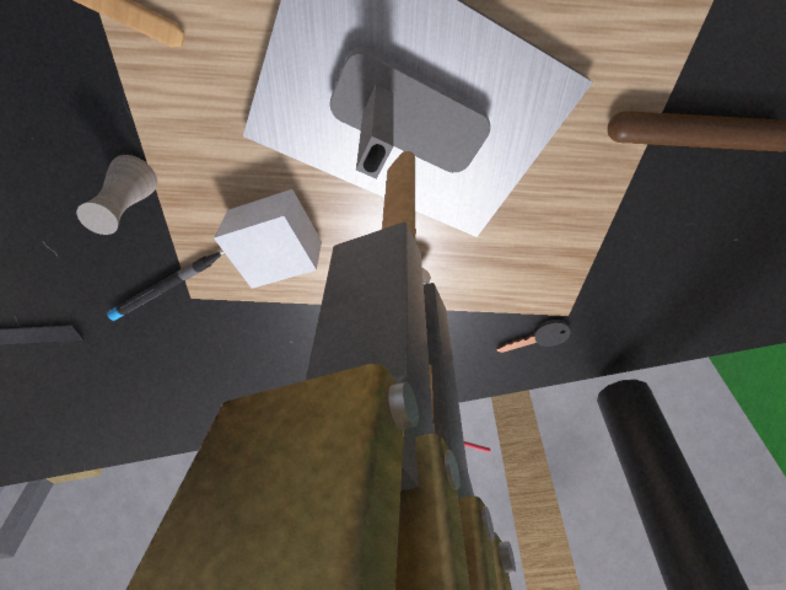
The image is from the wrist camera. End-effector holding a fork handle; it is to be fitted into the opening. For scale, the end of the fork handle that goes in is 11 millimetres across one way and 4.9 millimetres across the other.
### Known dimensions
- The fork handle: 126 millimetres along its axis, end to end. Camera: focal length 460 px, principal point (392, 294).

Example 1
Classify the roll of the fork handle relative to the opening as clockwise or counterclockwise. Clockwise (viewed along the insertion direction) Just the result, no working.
clockwise

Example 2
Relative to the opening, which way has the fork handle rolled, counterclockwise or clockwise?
clockwise

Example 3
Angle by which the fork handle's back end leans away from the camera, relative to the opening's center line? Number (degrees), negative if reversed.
-1

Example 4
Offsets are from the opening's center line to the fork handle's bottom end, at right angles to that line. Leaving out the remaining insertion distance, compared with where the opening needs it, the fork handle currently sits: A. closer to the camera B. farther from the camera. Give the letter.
A

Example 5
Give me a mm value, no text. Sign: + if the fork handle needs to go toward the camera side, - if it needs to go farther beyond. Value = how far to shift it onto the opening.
-13

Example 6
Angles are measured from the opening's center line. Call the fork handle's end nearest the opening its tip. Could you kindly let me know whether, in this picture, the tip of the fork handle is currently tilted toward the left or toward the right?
The tip is tilted toward the right.

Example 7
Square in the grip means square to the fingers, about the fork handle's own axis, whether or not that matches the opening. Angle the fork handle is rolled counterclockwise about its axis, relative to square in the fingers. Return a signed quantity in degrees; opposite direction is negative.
28
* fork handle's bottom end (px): (401, 159)
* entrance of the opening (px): (374, 158)
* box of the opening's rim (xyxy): [363, 144, 385, 172]
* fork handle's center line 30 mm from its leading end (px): (398, 210)
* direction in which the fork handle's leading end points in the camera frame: [0.03, -0.67, 0.74]
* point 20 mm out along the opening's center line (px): (372, 185)
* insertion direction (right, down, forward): [0.00, -0.68, 0.73]

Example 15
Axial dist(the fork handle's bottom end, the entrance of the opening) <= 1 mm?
no
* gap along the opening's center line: 26 mm
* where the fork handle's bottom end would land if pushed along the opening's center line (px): (400, 125)
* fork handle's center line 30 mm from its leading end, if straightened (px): (402, 212)
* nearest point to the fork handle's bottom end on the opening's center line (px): (372, 194)
